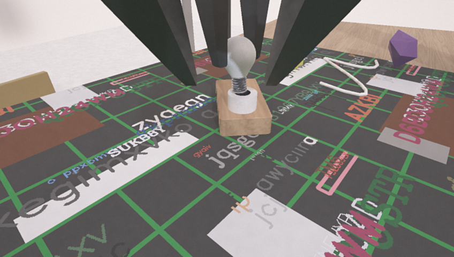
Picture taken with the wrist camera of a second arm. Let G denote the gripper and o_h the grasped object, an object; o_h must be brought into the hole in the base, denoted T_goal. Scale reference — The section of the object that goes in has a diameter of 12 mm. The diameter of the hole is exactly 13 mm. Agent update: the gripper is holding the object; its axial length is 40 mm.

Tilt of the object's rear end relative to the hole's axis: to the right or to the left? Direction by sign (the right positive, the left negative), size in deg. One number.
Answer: -3

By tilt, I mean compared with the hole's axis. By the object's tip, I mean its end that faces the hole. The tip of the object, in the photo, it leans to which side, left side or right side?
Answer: right

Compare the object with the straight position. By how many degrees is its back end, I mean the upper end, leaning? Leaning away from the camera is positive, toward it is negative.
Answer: +7°

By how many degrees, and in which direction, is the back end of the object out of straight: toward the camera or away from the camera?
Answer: 7°, away from the camera

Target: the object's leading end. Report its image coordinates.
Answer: [239, 91]

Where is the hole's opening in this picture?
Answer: [242, 92]

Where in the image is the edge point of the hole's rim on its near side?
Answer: [242, 95]

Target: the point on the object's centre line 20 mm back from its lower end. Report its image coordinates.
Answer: [238, 65]

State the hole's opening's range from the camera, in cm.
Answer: 20.2 cm

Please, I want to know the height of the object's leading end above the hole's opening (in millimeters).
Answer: 2.0

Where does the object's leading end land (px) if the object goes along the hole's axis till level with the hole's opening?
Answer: [239, 93]

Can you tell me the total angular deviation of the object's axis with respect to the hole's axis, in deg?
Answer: 8
